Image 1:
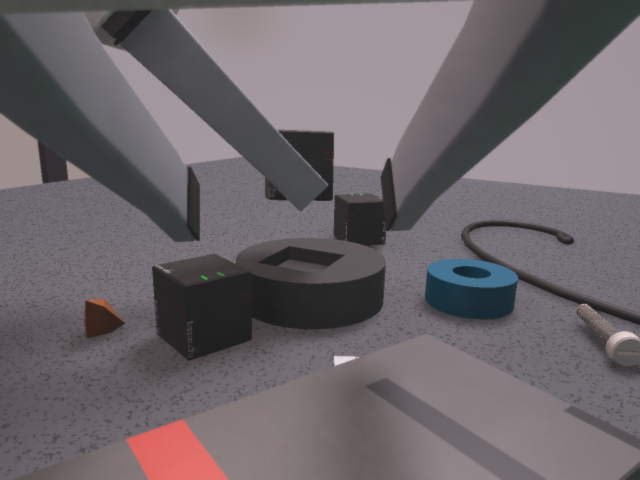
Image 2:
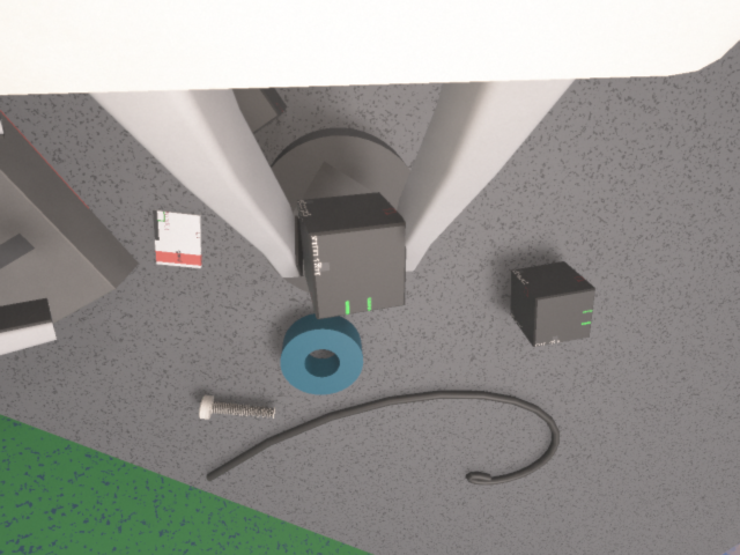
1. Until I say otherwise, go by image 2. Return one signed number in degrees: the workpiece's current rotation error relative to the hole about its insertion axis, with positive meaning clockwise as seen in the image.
-35
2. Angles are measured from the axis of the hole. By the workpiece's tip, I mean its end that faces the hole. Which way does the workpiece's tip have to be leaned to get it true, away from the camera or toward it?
Away
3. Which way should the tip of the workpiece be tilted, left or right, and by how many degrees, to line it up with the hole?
Right, 9 degrees
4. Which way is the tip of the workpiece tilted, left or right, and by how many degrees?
Left, 9 degrees
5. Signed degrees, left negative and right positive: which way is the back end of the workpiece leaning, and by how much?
+9°
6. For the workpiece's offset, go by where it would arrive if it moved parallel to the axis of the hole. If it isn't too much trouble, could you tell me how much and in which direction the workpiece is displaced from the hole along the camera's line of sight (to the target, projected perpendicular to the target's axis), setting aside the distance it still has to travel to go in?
3.2 mm toward the camera
